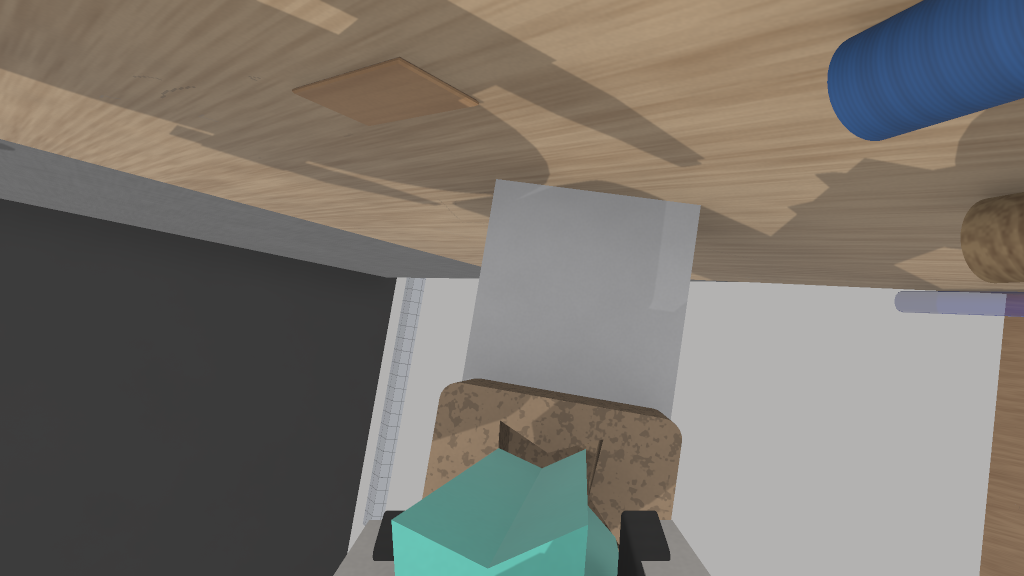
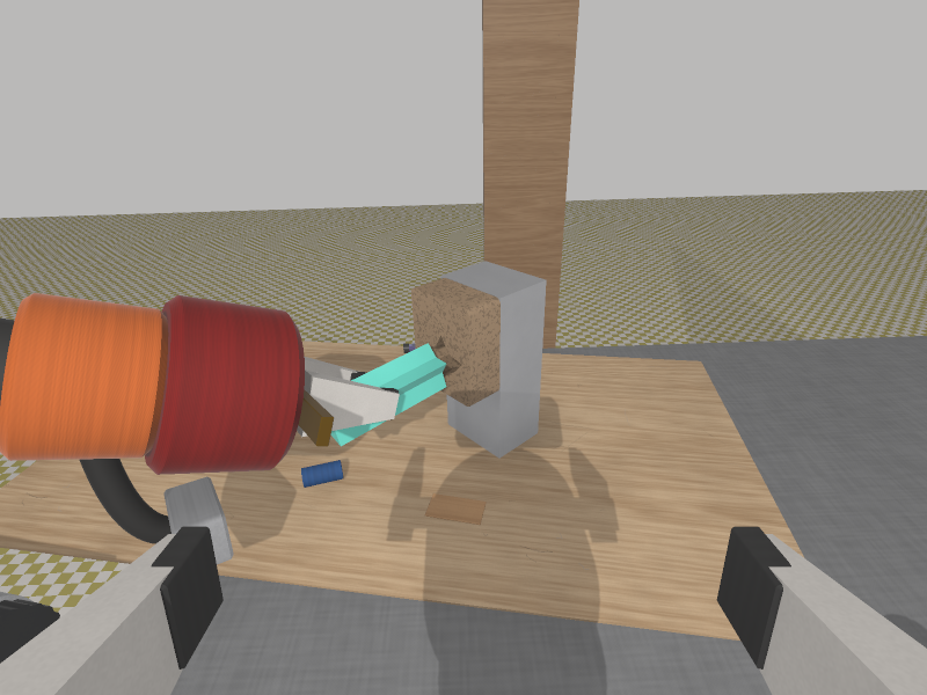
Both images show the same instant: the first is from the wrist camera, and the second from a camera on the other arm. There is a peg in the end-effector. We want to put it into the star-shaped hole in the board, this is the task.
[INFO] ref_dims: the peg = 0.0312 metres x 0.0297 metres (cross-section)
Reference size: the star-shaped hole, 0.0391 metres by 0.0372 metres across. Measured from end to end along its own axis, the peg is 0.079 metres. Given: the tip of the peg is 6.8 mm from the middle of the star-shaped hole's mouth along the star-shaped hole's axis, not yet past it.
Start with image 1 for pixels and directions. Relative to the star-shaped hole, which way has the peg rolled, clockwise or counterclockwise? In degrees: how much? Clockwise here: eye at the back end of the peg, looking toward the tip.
Counterclockwise, 10°

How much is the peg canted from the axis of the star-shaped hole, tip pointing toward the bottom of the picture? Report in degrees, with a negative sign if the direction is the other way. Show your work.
Tip at (542, 511)
30 mm back along its center line: (530, 544)
If it were straight, that would be at (528, 555)
The difference has a component of 10.5 px toward the top of the picture
At about 6.1 px/mm, that's 10.5 / 6.1 = 1.7 mm
Its back end leans asin(1.7 / 30) = 3° that way, so its tip points toward the bottom of the picture
Answer: +3

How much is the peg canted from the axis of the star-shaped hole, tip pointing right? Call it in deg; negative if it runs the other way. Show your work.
Tip at (542, 511)
30 mm back along its center line: (530, 544)
If it were straight, that would be at (528, 555)
The difference has a component of 1.9 px right
At about 5.85 px/mm, that's 1.9 / 5.85 = 0.3 mm
Its back end leans asin(0.3 / 30) = 1° that way, so its tip points left
Answer: -1
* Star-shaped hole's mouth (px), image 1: (539, 502)
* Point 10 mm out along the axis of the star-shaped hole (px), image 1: (536, 513)
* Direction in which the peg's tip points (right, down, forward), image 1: [0.11, 0.16, 0.98]
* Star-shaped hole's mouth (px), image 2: (442, 362)
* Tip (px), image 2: (433, 365)
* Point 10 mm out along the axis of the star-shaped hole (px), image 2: (430, 368)
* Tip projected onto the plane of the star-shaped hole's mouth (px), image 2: (441, 362)
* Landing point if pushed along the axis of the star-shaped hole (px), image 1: (544, 503)

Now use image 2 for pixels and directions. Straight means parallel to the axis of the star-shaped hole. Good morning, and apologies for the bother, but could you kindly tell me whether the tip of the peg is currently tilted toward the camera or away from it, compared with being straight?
Toward
